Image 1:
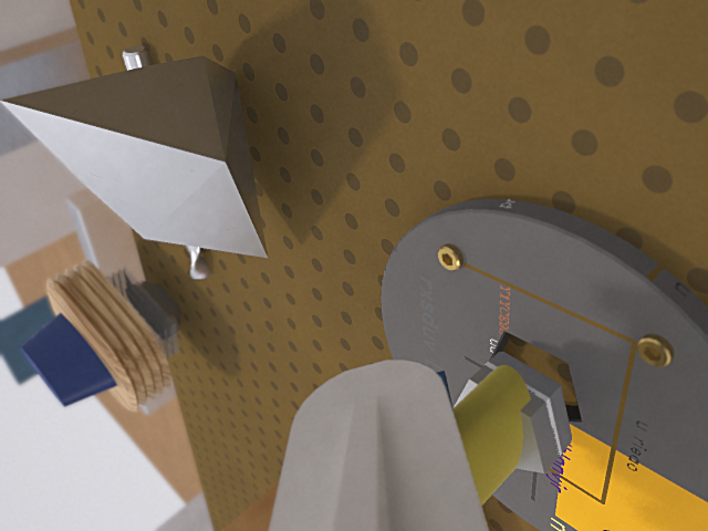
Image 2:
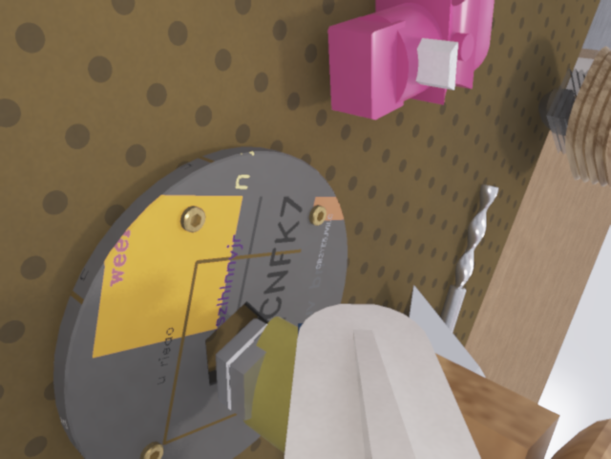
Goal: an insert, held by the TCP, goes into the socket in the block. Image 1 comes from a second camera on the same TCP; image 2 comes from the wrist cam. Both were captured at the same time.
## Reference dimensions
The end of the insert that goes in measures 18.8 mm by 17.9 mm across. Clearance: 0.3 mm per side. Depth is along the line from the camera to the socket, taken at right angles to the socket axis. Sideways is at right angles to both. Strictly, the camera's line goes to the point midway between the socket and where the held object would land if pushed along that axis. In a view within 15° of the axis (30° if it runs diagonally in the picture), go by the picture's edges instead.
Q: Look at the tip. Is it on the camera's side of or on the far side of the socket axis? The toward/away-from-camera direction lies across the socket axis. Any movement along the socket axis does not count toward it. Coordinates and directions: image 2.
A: Camera's side
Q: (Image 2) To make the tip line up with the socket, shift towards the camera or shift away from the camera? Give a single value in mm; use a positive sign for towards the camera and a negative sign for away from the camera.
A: -1.1
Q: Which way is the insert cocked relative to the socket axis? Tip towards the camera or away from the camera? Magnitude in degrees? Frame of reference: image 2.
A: 0°
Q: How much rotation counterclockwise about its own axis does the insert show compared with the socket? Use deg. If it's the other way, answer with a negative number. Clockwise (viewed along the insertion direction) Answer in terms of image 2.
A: -2
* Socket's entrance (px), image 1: [532, 380]
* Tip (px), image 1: [527, 397]
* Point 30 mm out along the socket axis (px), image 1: [421, 493]
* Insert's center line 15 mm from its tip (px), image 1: [473, 452]
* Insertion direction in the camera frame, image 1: [0.71, -0.49, 0.51]
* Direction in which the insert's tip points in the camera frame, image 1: [0.71, -0.49, 0.51]
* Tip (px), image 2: [244, 359]
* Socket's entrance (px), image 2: [237, 344]
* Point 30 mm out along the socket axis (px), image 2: [342, 414]
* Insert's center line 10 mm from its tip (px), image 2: [277, 380]
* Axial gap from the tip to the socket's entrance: 4.4 mm
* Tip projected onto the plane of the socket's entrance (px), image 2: [230, 350]
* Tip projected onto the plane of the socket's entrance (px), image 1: [541, 382]
